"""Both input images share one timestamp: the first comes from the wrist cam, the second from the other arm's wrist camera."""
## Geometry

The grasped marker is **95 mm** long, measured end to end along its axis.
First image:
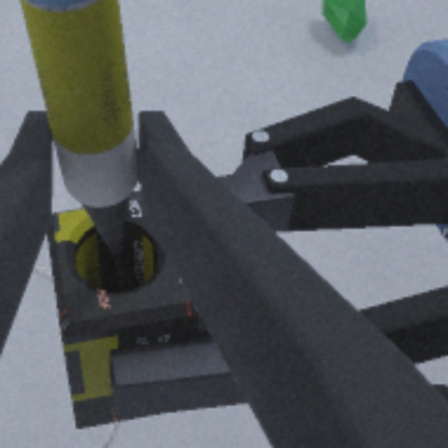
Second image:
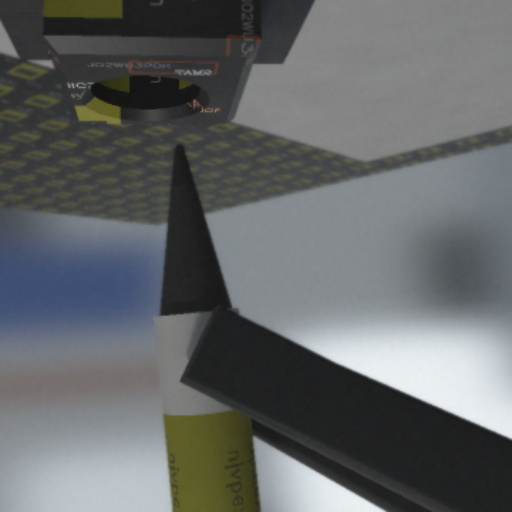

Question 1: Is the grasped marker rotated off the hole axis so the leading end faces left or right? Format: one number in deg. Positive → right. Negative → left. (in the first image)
+3
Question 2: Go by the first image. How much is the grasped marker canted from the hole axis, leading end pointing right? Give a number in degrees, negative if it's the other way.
+3
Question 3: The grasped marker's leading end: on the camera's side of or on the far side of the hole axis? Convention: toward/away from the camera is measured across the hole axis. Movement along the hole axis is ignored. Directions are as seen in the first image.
camera's side
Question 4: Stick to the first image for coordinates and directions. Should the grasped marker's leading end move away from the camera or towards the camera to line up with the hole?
away
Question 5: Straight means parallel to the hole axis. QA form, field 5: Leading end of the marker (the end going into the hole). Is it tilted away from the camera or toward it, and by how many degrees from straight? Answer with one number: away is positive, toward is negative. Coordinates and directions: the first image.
6°
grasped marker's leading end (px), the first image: [115, 251]
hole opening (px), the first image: [115, 250]
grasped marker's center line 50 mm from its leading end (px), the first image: [90, 116]
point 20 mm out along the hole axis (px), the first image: [111, 197]
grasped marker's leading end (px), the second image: [178, 145]
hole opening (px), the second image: [145, 100]
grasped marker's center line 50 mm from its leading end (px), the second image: [206, 413]
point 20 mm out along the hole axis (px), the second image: [145, 203]
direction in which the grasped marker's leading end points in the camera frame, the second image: [-0.10, -0.99, 0.10]
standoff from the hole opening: 8.6 mm
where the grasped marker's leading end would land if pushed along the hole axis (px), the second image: [178, 102]
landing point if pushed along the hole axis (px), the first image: [117, 273]
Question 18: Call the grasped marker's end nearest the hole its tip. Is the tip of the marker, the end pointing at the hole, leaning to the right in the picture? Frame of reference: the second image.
No
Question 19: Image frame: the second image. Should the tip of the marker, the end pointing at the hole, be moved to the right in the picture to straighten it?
Yes
